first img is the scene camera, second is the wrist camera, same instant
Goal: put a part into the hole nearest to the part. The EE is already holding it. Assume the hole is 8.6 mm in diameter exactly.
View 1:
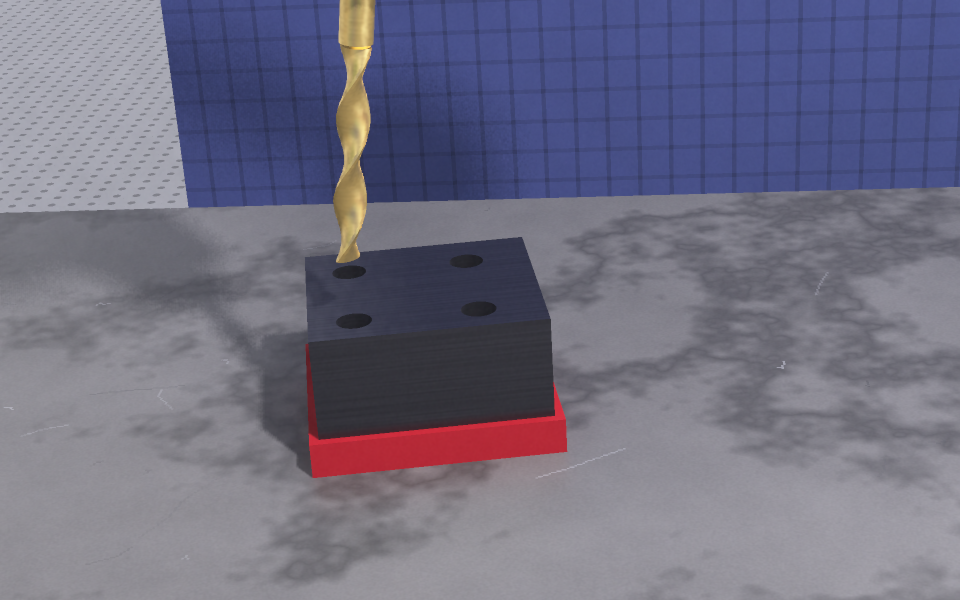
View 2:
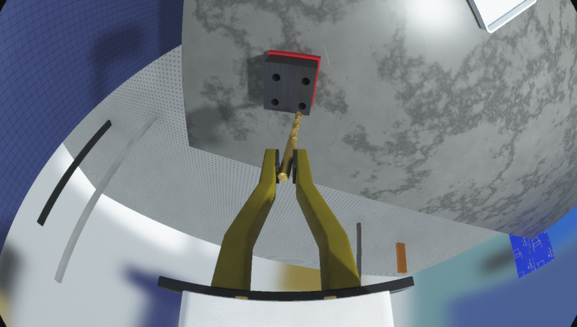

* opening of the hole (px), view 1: (353, 321)
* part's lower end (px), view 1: (348, 258)
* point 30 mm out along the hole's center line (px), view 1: (342, 202)
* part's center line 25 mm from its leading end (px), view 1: (351, 156)
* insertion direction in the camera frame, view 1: [0.06, 0.91, 0.41]
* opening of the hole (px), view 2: (302, 106)
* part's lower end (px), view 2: (299, 114)
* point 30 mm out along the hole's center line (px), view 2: (298, 122)
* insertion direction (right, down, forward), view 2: [0.15, -0.74, 0.66]
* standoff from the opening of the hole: 16 mm
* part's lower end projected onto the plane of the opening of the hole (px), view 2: (301, 106)
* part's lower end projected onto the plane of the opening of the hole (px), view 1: (353, 319)
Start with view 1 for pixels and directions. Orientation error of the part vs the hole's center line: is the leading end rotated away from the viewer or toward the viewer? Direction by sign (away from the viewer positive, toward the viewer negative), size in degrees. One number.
-1
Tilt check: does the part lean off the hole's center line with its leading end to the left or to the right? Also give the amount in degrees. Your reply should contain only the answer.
7° left
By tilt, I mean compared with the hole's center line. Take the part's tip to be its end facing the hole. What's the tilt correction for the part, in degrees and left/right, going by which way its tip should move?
7° right
